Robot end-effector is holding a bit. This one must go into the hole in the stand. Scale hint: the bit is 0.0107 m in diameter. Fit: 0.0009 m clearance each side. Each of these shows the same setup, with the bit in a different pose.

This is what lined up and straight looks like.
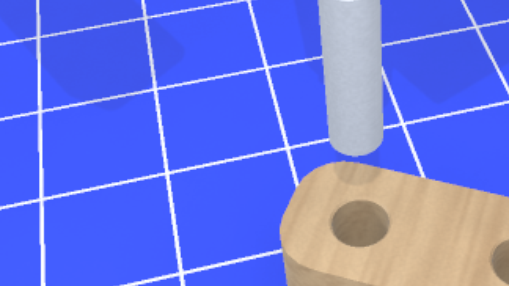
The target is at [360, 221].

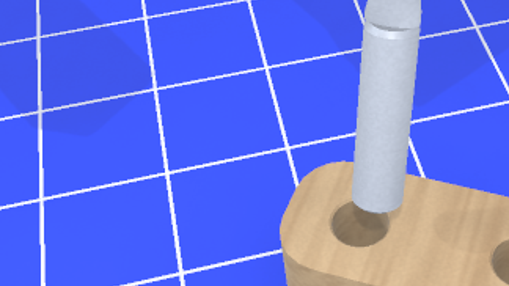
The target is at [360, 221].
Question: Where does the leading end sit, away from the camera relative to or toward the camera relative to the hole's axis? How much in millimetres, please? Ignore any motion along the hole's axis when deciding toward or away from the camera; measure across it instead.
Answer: Toward, 2 mm

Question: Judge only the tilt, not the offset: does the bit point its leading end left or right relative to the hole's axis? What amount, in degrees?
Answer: Left, 6°
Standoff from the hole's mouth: 10 mm

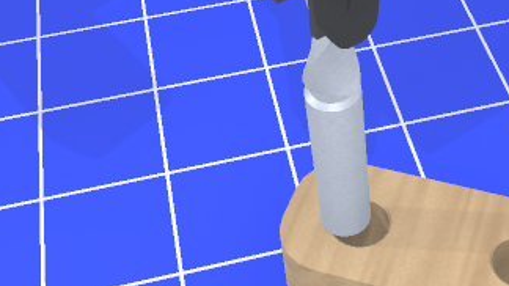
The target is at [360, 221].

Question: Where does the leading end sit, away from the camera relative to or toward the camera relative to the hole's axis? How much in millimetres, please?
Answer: Toward, 1 mm

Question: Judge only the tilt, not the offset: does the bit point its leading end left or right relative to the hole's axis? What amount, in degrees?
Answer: Right, 1°
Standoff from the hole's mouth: 2 mm

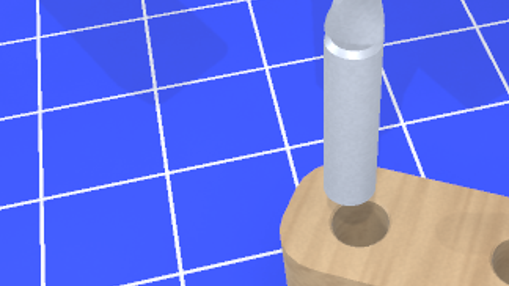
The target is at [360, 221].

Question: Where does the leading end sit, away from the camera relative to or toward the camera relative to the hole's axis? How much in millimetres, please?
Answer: Toward, 2 mm

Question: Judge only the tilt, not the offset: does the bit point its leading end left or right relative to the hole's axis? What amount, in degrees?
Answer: Left, 3°
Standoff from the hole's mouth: 13 mm

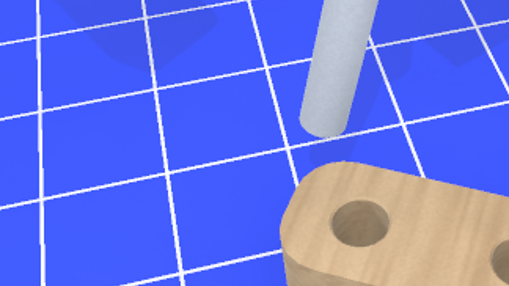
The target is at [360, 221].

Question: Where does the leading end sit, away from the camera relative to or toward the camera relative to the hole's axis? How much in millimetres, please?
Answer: Away, 21 mm

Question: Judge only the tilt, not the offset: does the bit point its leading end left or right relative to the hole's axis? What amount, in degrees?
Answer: Left, 13°
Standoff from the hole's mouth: 8 mm
